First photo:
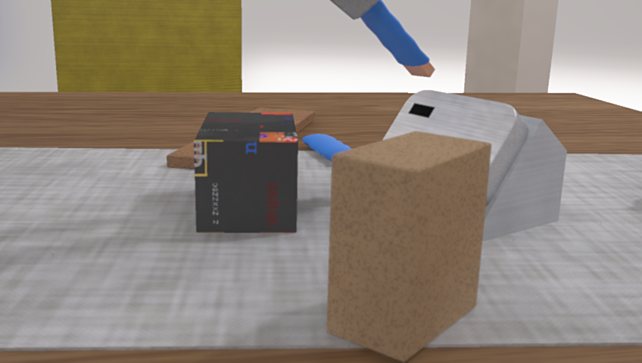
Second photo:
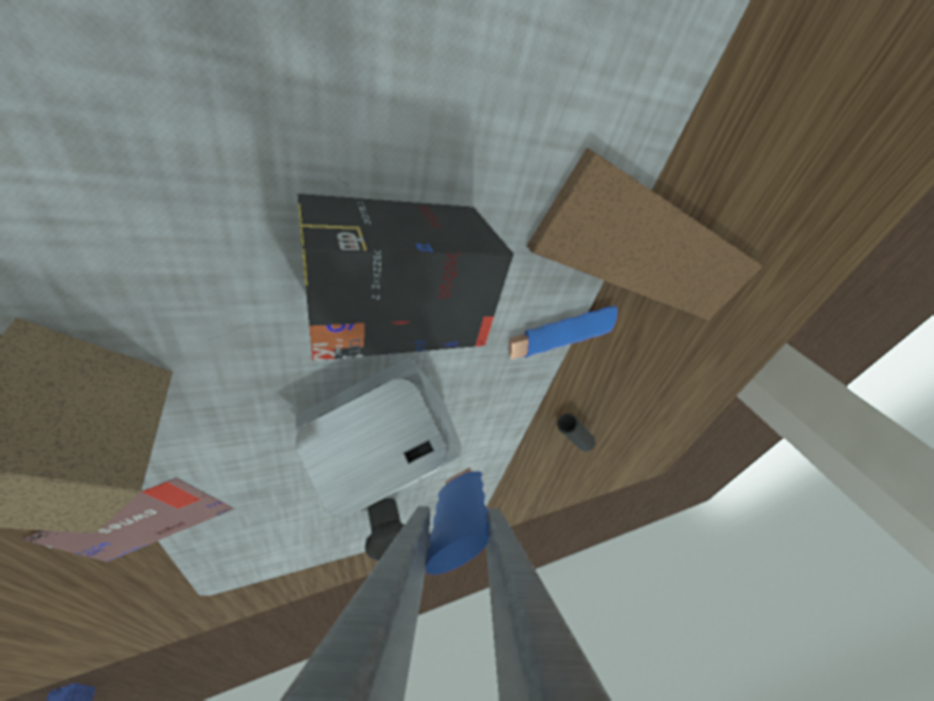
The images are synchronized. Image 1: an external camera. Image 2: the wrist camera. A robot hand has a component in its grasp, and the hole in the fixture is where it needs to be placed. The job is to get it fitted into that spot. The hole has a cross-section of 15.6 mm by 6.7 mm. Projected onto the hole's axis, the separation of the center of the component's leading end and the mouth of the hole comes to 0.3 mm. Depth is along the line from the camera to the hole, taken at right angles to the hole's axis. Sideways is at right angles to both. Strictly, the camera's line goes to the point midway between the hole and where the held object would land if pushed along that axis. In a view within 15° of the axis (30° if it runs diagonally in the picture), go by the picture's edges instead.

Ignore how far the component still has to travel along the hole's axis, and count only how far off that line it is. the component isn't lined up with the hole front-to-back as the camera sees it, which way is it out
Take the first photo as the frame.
back, away from the camera

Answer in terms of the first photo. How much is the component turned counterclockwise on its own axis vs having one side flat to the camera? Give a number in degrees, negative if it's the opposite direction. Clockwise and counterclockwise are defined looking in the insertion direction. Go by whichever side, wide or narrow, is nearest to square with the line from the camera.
29

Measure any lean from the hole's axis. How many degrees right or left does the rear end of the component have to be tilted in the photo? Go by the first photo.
2° left.

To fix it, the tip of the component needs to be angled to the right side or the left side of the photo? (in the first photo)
It needs to be angled to the right side.

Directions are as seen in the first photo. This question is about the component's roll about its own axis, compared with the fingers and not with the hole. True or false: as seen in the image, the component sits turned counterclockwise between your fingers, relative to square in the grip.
True
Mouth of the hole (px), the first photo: (421, 110)
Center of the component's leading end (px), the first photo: (423, 72)
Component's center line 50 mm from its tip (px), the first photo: (370, 10)
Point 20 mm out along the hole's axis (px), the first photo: (400, 88)
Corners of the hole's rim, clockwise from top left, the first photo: (414, 102), (435, 107), (428, 118), (407, 113)
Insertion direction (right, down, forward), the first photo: [0.62, 0.48, 0.61]
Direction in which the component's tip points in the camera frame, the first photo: [0.61, 0.52, 0.59]
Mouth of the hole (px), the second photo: (418, 451)
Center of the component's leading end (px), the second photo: (460, 477)
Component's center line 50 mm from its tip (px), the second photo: (458, 518)
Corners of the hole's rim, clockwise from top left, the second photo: (402, 452), (428, 439), (434, 450), (408, 464)
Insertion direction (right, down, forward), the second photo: [0.03, 0.05, 1.00]
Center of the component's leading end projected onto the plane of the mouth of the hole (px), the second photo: (460, 477)
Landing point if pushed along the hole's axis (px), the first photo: (423, 73)
